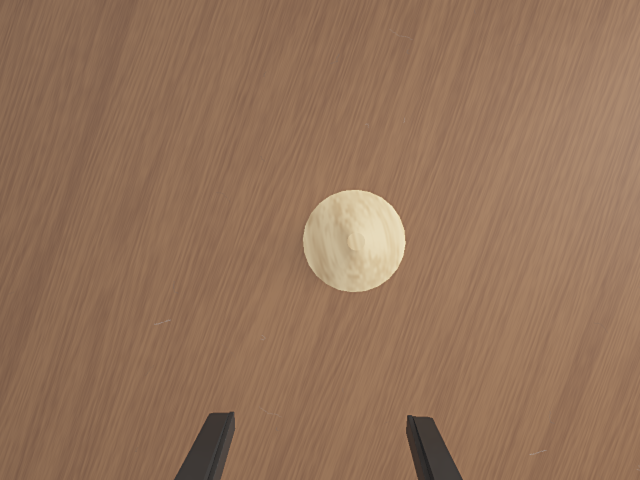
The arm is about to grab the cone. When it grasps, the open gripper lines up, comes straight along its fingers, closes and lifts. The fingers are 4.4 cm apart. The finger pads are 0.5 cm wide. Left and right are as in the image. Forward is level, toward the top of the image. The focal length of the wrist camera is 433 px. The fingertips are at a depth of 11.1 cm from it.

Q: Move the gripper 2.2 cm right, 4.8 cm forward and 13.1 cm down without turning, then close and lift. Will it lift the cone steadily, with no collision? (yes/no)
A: no

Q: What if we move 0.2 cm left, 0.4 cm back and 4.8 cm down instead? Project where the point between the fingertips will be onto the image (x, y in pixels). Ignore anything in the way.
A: [315, 375]
